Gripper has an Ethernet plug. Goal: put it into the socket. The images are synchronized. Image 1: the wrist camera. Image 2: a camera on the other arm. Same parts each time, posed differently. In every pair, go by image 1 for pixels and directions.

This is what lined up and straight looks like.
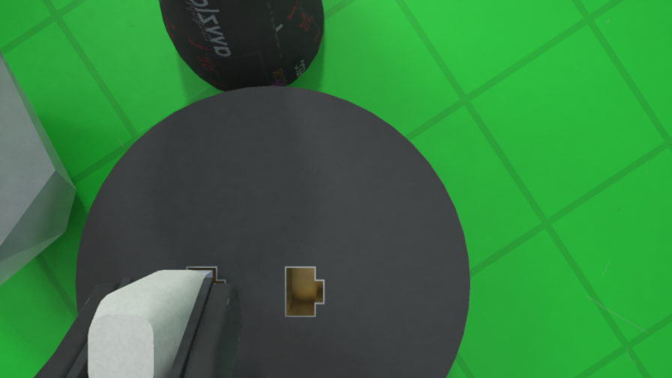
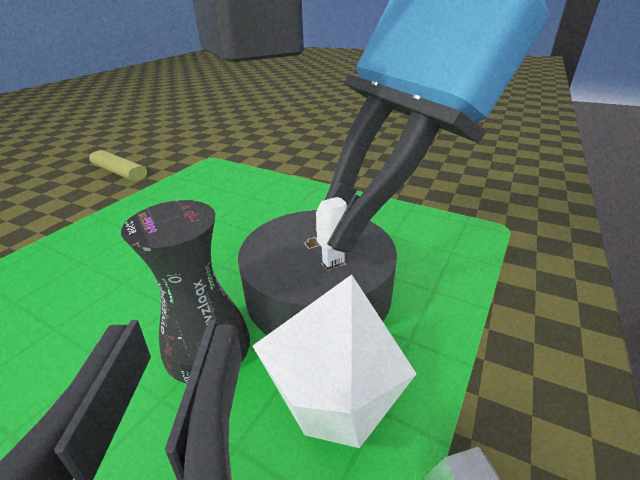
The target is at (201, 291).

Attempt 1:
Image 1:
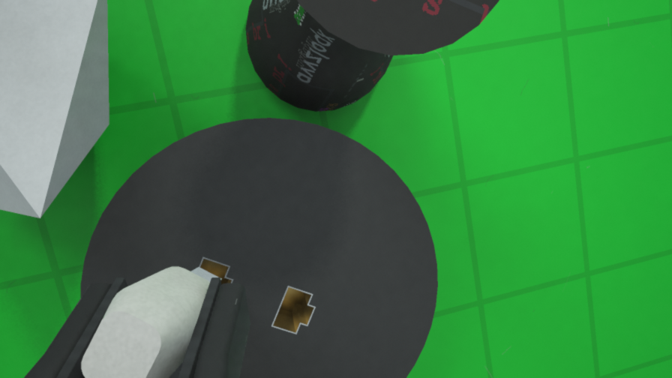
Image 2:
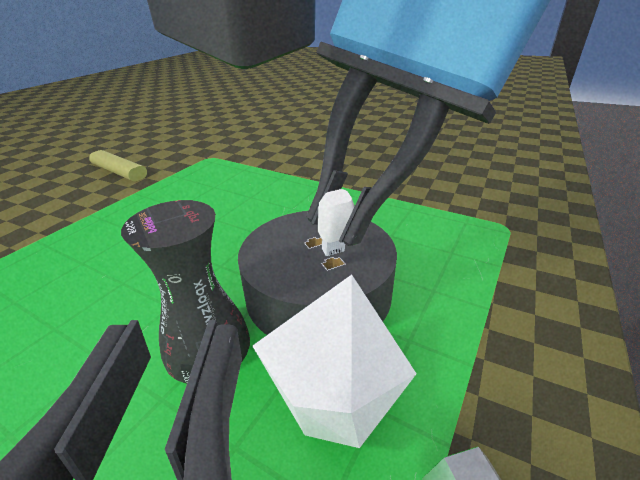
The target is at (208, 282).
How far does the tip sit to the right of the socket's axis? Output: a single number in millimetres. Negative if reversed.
-1.1
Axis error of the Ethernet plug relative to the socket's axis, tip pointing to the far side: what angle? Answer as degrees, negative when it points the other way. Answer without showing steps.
3
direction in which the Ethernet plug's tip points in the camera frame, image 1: [0.00, 0.00, 1.00]

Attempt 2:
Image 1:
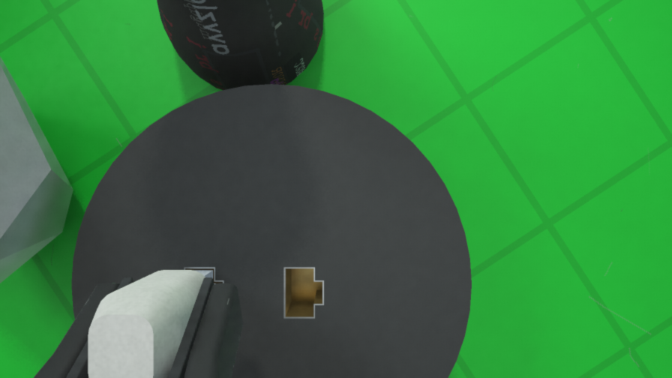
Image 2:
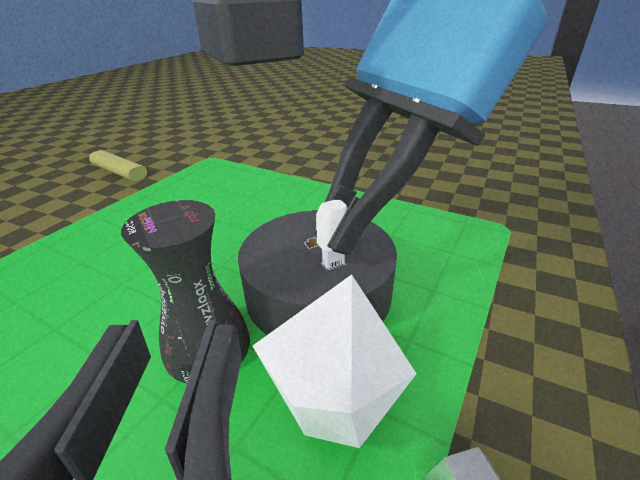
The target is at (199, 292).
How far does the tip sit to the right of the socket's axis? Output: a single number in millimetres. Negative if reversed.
0.1
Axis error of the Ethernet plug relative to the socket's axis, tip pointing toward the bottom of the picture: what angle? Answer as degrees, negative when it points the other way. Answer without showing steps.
0
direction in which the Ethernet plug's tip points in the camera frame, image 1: [0.00, 0.00, 1.00]

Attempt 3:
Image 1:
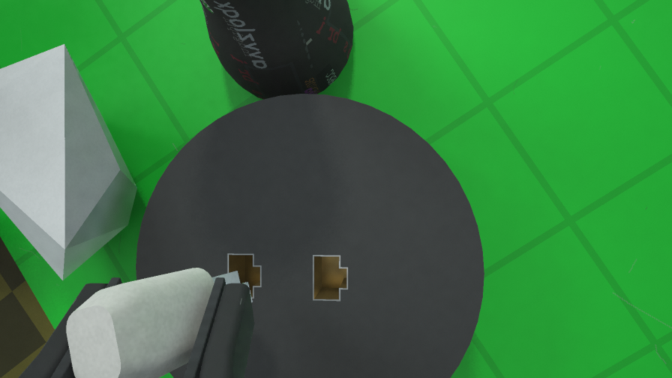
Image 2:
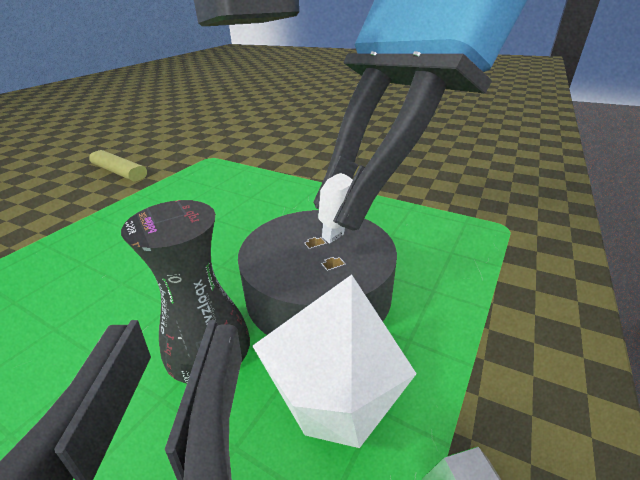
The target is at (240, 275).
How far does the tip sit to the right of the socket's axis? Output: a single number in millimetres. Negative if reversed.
3.8
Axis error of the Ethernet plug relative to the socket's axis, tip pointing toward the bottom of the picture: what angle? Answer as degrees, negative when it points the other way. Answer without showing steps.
1
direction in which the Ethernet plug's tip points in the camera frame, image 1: [0.34, 0.03, 0.94]

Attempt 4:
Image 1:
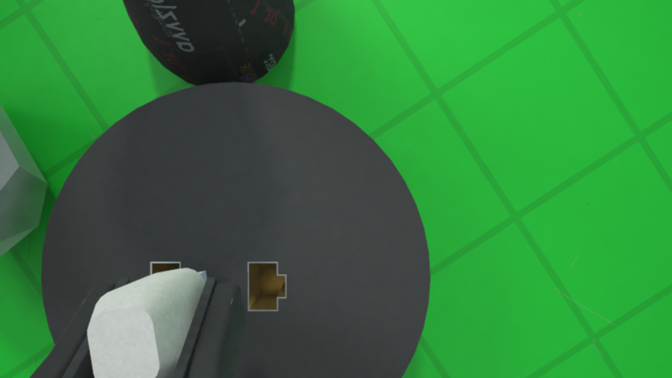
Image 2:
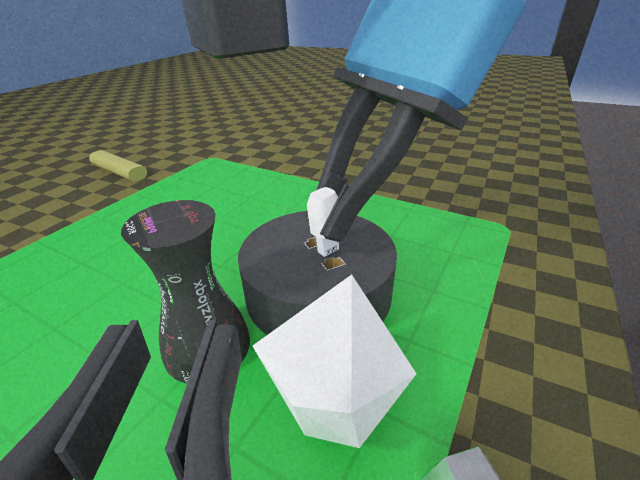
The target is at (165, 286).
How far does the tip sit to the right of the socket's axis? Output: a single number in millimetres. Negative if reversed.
9.0
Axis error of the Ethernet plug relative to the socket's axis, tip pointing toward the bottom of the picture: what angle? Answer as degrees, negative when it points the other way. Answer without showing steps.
4
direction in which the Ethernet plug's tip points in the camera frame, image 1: [-0.03, 0.04, 1.00]
